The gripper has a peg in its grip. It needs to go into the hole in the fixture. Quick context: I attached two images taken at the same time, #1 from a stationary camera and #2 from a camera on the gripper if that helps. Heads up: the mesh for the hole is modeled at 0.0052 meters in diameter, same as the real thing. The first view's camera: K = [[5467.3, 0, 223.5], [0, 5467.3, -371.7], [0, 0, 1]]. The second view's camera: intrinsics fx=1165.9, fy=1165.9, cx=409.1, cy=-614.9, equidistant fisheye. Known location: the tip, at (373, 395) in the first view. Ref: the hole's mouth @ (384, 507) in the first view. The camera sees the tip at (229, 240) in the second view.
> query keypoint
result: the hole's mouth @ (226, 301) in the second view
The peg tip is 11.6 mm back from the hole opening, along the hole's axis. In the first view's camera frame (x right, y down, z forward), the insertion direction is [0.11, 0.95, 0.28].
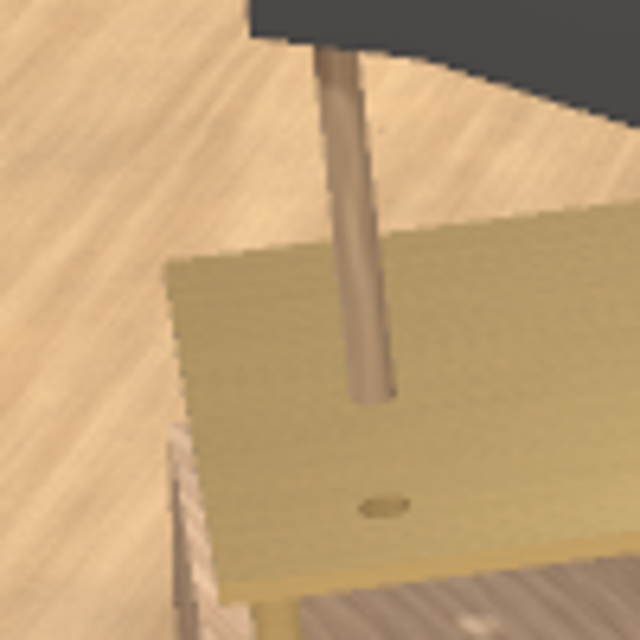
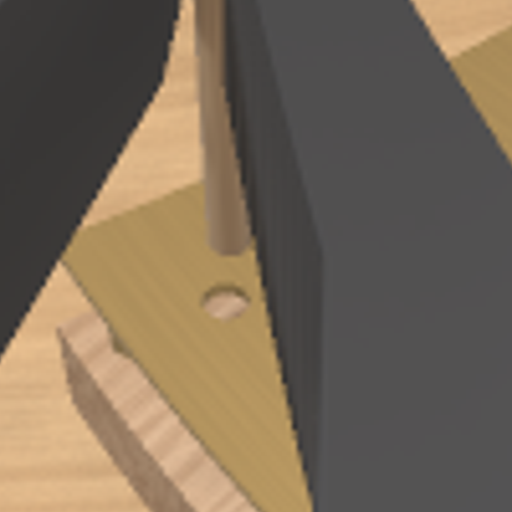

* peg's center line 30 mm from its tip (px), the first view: (342, 110)
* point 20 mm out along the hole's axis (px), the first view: (364, 320)
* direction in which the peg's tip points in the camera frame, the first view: [0.11, 0.95, 0.28]
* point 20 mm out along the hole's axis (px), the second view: (219, 195)
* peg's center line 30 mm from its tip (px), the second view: (220, 45)
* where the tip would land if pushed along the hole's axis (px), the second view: (232, 299)
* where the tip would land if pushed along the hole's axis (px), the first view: (384, 503)
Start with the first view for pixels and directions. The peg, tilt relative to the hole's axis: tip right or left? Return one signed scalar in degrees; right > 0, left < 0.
0
